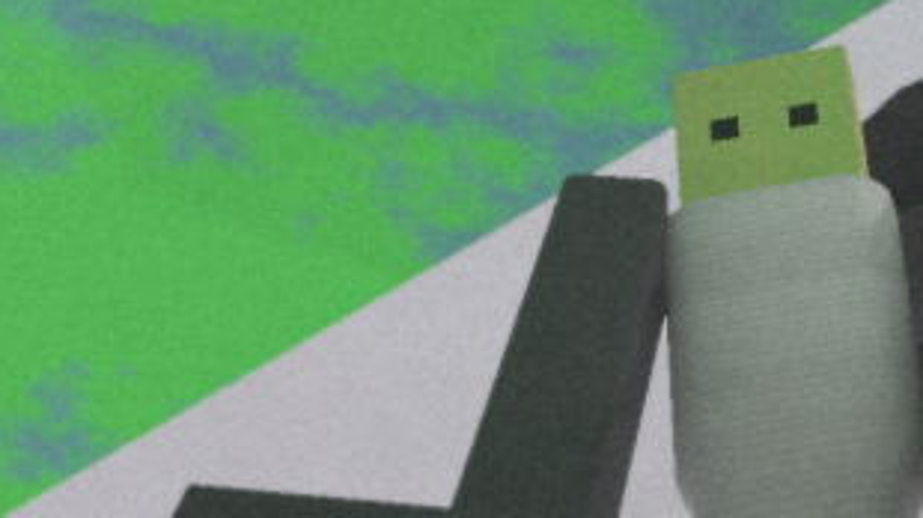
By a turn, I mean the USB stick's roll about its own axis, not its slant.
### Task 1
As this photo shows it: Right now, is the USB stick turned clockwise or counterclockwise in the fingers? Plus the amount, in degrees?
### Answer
10° counterclockwise

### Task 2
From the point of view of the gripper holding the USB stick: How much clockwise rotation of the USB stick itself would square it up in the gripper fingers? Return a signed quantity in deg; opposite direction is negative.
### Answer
10

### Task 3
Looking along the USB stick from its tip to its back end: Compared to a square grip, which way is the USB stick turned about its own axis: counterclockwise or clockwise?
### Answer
Clockwise

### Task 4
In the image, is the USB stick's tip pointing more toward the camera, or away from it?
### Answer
Away
